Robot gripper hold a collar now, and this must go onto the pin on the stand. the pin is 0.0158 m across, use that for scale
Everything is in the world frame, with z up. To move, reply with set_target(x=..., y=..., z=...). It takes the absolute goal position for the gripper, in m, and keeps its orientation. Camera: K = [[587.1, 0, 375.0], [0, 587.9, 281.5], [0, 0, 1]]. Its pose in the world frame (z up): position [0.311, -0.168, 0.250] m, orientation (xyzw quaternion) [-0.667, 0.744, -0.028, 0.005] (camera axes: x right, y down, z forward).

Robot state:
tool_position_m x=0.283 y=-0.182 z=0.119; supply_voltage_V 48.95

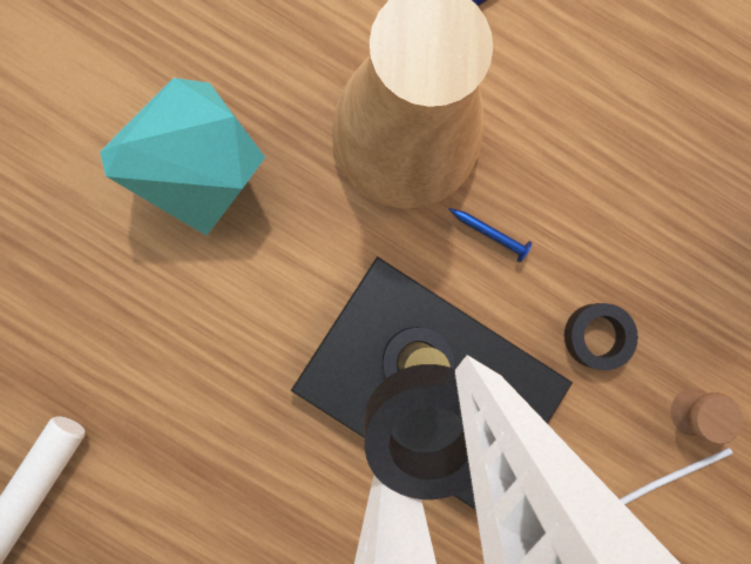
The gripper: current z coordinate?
0.119
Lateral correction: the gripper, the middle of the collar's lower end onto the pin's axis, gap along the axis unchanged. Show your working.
Now at x=0.283 y=-0.182 z=0.119
Move by x=0.003 y=-0.009 z=0.000
x: 0.283 + 0.003 = 0.286
y: -0.182 - 0.009 = -0.191
z: 0.119 + 0.000 = 0.119
=> set_target(x=0.286, y=-0.191, z=0.119)
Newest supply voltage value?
48.95 V
